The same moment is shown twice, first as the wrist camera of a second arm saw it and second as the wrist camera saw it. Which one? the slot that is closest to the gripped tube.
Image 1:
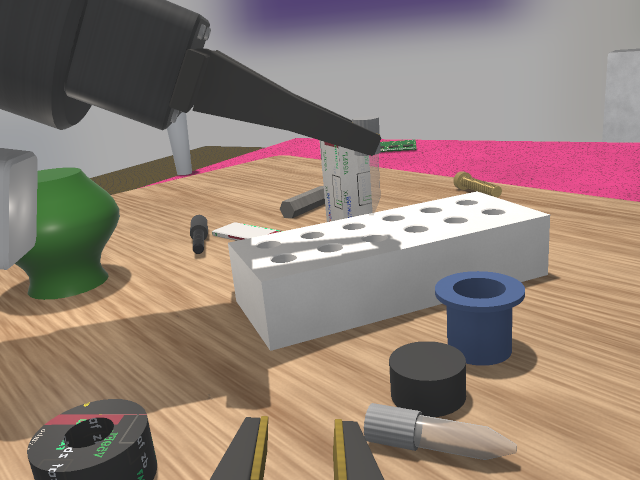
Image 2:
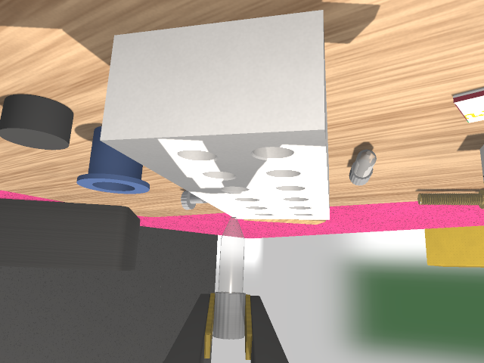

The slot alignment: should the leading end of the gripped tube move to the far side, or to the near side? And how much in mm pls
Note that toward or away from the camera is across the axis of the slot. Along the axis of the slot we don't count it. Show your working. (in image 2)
Image 2: tip at x=233, y=217, slot at x=235, y=189
Image 1: tip at x=371, y=214, slot at x=374, y=237
Let g be the gap along the axis, d the offset away from image 2's camera, and s the offset to the right in image 2
s ≈ 0.0 mm
In image 2 it looks 9.8 mm out along the axis: 0.98 g + 0.21 d = 9.8
In image 1 it looks -0.7 mm across the axis (right is positive): 0.98 d - 0.19 s = -0.7
Solving: g = 10.2 mm, d = -0.7 mm
=> 0.7 mm to the far side

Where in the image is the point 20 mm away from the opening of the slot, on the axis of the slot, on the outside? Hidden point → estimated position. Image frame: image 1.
x=371, y=191

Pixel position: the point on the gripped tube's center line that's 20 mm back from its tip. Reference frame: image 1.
x=368, y=167

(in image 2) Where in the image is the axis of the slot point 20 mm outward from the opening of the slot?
x=232, y=245

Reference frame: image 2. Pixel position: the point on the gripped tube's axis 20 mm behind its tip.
x=231, y=275

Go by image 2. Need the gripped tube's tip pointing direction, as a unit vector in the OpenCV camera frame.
[0.04, -0.97, 0.23]

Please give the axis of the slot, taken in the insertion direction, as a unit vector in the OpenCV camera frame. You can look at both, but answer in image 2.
[0.04, -0.97, 0.23]

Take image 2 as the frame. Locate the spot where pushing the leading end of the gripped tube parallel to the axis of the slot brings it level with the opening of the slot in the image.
x=235, y=189

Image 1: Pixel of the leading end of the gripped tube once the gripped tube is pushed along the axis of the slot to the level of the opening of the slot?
x=372, y=238
